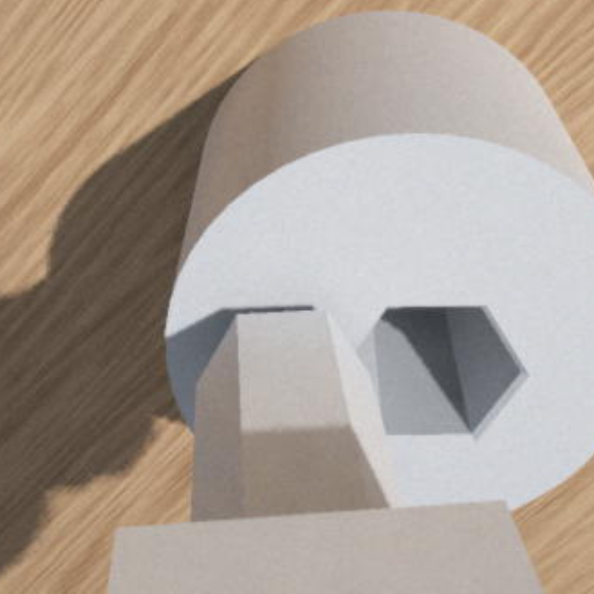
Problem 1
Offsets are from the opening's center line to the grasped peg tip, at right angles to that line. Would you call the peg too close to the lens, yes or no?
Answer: Yes
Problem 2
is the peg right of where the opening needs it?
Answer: no
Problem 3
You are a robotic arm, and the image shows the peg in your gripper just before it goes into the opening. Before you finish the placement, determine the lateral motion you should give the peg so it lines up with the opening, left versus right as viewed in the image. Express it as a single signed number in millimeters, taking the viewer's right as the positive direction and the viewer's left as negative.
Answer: +23.4 mm
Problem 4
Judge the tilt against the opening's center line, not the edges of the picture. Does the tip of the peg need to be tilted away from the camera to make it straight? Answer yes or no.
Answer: no
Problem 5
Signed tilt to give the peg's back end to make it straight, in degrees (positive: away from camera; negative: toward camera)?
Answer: +7°
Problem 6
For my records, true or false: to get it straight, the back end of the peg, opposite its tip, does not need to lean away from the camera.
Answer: False
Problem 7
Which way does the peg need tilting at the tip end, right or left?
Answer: Right
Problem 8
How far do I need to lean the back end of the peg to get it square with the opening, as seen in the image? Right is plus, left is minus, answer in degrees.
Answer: -5°
